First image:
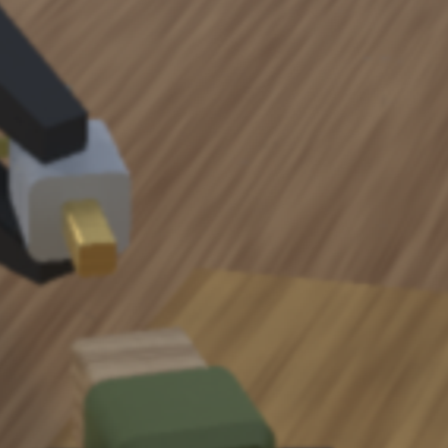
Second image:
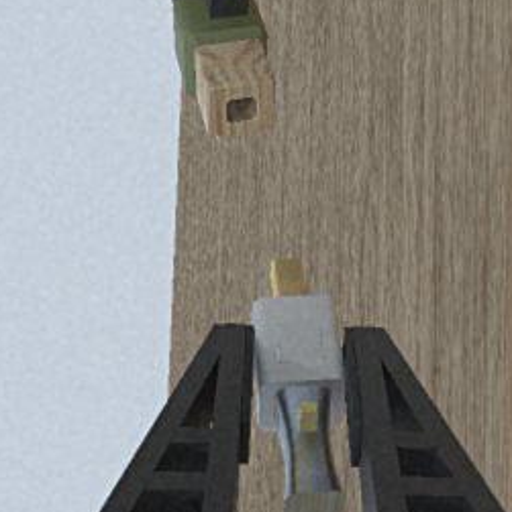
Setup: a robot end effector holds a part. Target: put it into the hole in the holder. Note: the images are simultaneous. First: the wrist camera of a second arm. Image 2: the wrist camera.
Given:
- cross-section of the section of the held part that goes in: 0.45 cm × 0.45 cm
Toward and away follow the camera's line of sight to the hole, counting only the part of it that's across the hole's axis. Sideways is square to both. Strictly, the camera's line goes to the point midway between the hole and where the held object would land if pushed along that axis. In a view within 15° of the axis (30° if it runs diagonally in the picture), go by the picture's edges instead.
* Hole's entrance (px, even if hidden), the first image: (127, 383)
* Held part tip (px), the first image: (97, 259)
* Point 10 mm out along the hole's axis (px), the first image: (102, 339)
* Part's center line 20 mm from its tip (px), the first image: (63, 174)
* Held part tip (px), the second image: (286, 268)
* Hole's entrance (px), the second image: (241, 110)
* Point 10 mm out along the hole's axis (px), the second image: (255, 153)
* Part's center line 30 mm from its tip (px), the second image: (307, 454)
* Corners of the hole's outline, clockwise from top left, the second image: (226, 101), (256, 96), (256, 119), (227, 123)
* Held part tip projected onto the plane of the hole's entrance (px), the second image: (241, 129)
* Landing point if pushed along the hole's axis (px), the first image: (170, 377)
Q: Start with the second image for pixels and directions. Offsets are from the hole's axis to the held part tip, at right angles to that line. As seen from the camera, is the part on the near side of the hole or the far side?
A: far
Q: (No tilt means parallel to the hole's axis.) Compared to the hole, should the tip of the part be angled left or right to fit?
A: Left.
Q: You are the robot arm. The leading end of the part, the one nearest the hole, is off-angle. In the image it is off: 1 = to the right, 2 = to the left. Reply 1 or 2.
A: 1
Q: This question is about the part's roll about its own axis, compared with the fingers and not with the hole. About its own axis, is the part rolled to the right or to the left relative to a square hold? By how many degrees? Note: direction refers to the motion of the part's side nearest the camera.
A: Right, 1 degree
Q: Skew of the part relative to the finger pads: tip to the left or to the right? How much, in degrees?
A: Left, 6 degrees
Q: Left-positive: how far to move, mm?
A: -1.0 mm
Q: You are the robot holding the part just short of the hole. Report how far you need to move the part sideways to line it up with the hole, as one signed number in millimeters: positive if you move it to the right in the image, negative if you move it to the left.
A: +1.0 mm
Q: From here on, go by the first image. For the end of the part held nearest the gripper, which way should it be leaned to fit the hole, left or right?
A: left
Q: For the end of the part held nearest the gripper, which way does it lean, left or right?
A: right
